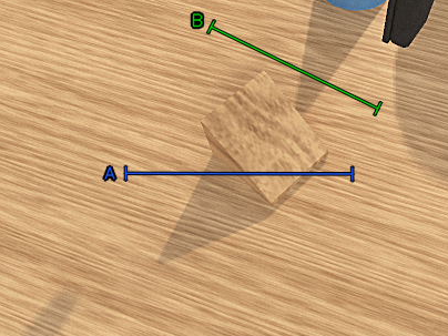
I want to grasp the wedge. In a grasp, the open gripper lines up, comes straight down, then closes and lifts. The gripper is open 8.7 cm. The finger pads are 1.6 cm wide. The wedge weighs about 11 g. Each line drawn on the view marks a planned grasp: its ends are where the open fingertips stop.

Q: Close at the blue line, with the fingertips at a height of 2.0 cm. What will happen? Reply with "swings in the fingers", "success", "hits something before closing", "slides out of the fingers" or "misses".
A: misses
